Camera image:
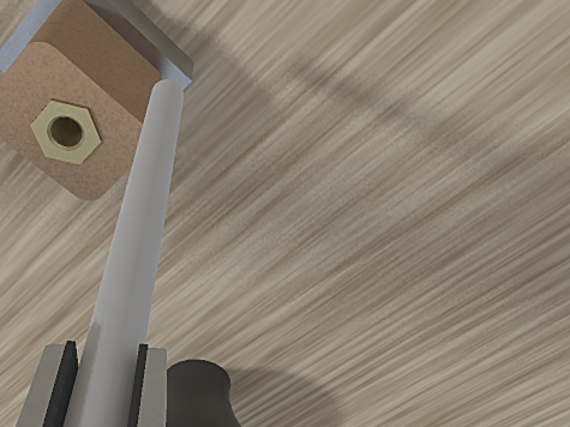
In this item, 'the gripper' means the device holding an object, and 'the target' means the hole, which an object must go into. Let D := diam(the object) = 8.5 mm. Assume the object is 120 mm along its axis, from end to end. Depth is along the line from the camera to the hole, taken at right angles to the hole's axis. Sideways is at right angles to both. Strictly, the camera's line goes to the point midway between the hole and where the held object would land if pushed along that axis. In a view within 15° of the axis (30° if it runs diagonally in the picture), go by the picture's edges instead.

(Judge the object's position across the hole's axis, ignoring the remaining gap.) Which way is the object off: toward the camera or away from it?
Toward the camera, 21.6 mm.
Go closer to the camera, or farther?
Farther.
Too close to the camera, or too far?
Too close.
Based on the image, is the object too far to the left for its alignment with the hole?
No
